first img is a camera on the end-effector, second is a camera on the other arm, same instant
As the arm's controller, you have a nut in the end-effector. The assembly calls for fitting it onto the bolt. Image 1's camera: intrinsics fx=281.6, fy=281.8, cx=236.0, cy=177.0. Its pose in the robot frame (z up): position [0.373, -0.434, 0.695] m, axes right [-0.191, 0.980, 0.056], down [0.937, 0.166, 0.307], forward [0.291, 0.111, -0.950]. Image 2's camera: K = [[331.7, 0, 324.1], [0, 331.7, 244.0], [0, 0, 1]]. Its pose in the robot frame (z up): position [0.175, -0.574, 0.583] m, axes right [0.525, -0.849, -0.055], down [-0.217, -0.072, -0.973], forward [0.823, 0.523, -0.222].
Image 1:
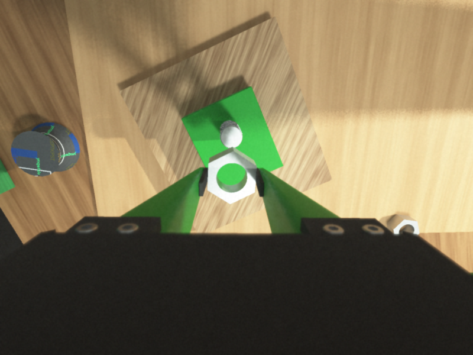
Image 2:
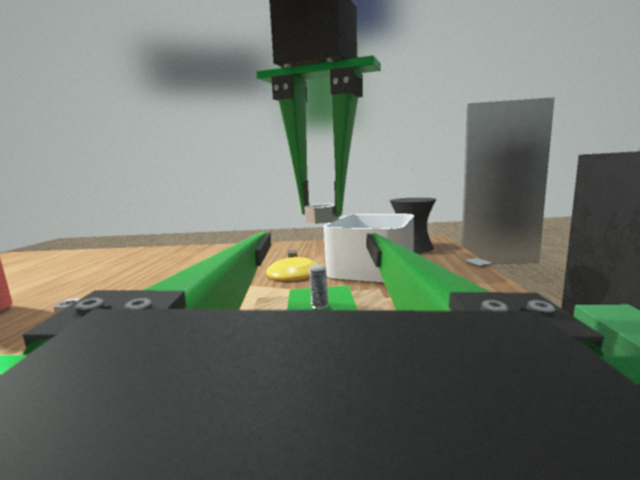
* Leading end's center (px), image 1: (230, 171)
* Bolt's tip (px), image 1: (231, 137)
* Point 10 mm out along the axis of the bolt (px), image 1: (231, 139)
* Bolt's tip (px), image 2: (317, 267)
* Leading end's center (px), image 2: (322, 220)
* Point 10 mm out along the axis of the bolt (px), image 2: (316, 256)
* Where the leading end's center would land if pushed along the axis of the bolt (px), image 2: (325, 263)
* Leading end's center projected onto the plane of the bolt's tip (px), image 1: (228, 155)
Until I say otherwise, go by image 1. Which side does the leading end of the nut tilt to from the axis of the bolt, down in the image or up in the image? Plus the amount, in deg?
Down, 1 degree
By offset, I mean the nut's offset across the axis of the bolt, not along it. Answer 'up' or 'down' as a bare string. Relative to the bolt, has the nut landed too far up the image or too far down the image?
down
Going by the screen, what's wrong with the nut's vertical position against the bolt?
It's low
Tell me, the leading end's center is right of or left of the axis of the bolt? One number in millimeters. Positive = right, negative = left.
-1.9
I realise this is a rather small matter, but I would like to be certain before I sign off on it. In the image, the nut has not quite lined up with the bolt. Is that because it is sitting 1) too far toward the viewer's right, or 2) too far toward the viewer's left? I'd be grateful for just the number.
2
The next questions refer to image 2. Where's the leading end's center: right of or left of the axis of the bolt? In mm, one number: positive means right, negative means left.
6.7
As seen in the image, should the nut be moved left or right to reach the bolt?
Left
